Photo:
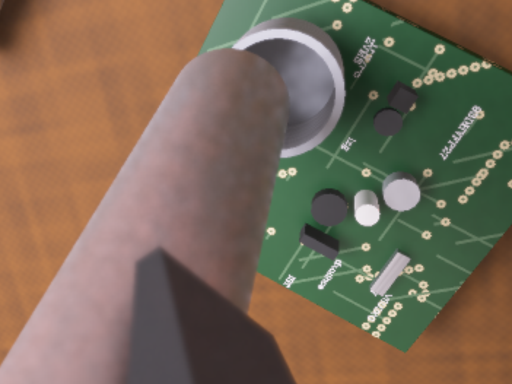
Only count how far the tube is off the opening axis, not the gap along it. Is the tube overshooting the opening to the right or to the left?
left

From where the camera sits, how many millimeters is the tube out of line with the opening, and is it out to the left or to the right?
6 mm, to the left

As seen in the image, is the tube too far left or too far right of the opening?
Too far left

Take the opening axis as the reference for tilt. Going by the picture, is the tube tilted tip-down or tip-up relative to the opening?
tip-up
